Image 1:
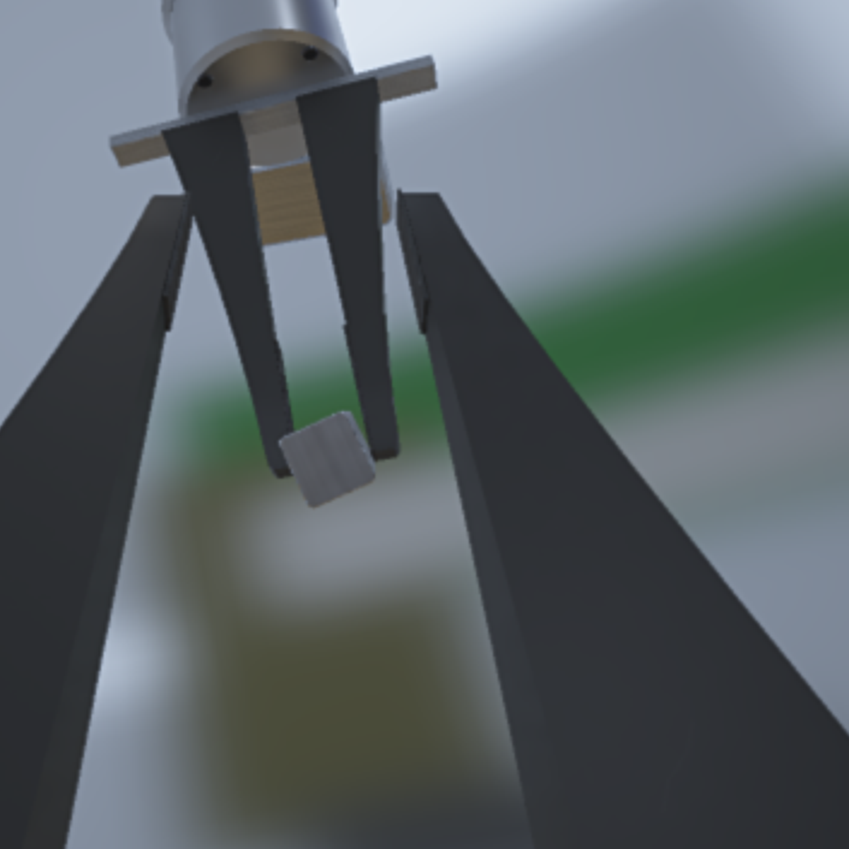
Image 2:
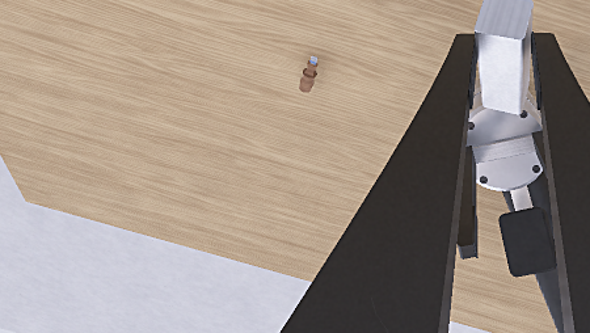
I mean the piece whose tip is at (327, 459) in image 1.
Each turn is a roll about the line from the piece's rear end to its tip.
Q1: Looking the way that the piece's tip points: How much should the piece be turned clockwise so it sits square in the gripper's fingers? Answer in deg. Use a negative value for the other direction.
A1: -13
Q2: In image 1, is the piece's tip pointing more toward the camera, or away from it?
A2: toward
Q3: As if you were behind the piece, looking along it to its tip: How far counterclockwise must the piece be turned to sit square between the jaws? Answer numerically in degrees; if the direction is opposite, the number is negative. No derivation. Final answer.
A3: 13
